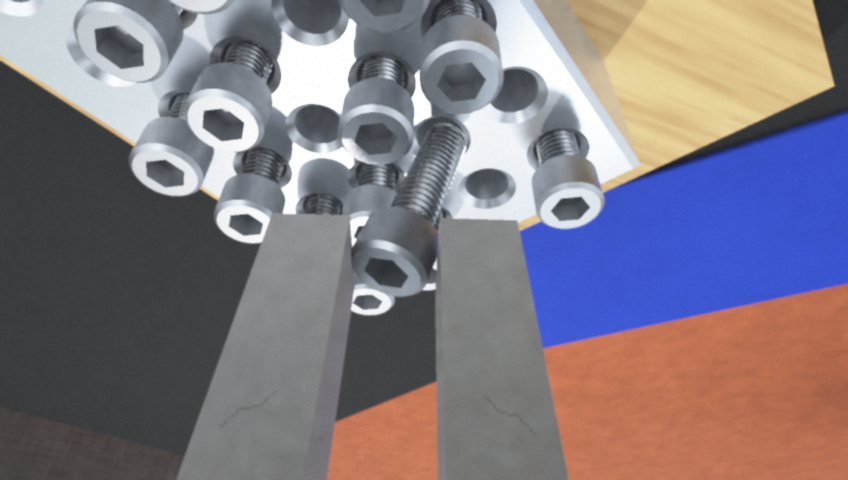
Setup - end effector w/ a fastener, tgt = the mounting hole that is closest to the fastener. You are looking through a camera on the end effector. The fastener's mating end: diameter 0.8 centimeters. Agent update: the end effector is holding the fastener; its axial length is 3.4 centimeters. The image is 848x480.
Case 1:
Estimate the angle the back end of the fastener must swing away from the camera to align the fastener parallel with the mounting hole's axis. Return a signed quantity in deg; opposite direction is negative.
+3

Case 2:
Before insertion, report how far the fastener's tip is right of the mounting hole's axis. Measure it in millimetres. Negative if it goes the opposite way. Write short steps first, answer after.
Tip at x=447, y=139, mounting hole at x=439, y=141
Gap along the axis ≈ 4.1 mm
Pushed straight in, it lands at x=447, y=125
Its miss has a component of 7.6 px right
Scale that way ≈ 5.09 px/mm
Offset = 7.6 / 5.09 = 1.5 mm
=> +1.5

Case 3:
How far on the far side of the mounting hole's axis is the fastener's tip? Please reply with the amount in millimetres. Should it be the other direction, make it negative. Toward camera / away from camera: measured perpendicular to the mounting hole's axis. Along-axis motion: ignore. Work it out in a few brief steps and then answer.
Tip at x=447, y=139, mounting hole at x=439, y=141
Gap along the axis ≈ 4.1 mm
Pushed straight in, it lands at x=447, y=125
Its miss has a component of 15.4 px closer to the camera
Scale that way ≈ 4.03 px/mm
Offset = 15.4 / 4.03 = 3.8 mm
=> -3.8

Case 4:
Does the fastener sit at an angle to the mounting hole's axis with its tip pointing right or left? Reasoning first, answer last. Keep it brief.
Tip at x=447, y=139
30 mm back along its center line: x=394, y=254
If it were straight, that would be at x=449, y=266
The difference has a component of 54.7 px left
At about 6.54 px/mm, that's 54.7 / 6.54 = 8.4 mm
Its back end leans asin(8.4 / 30) = 16° that way, so its tip points right
=> right
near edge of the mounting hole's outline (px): x=439, y=121
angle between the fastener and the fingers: 18 degrees
